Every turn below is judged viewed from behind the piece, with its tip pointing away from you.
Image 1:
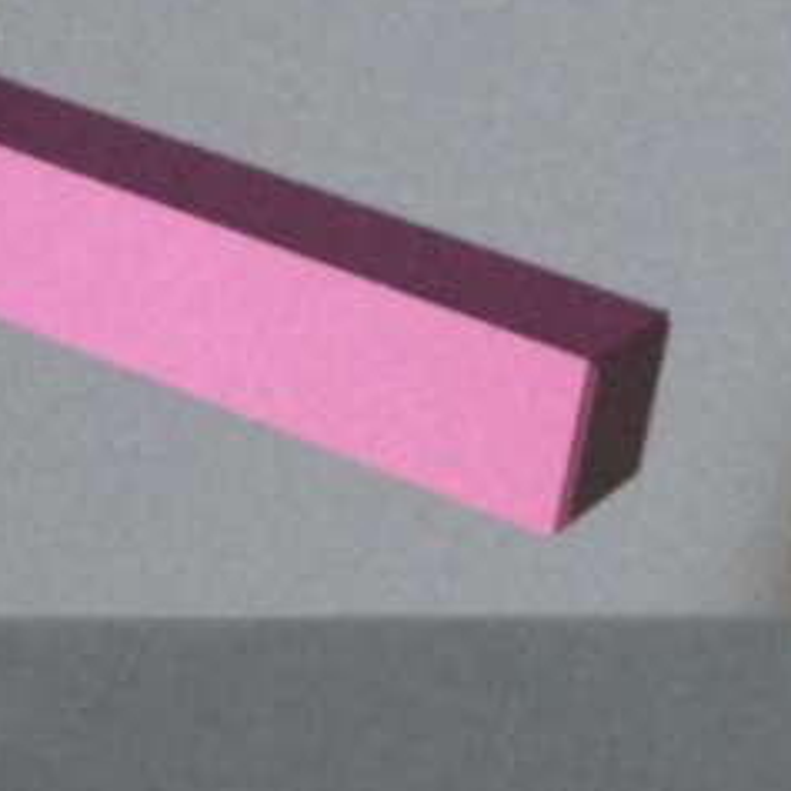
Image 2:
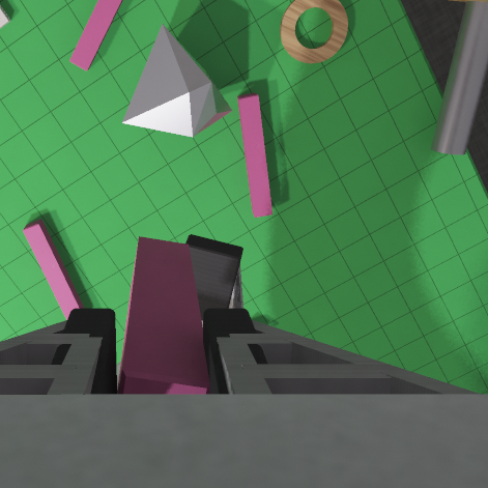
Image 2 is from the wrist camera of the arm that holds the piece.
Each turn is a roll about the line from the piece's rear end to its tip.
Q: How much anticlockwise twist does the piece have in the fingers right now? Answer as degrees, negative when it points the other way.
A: -9
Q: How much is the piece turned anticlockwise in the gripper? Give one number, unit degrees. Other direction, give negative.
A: -9
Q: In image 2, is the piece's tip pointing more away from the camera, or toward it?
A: away
